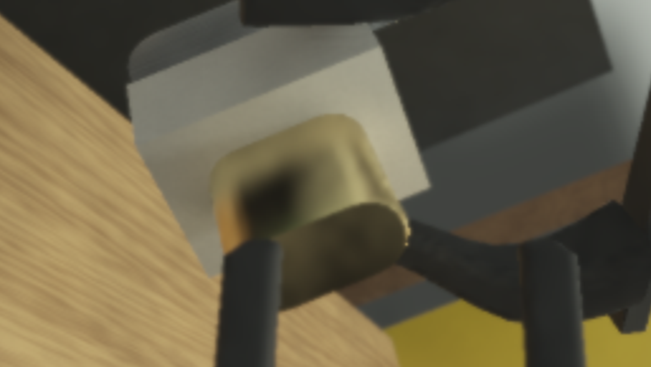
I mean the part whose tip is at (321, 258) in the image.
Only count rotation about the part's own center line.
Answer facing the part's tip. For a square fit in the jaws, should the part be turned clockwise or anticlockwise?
Clockwise
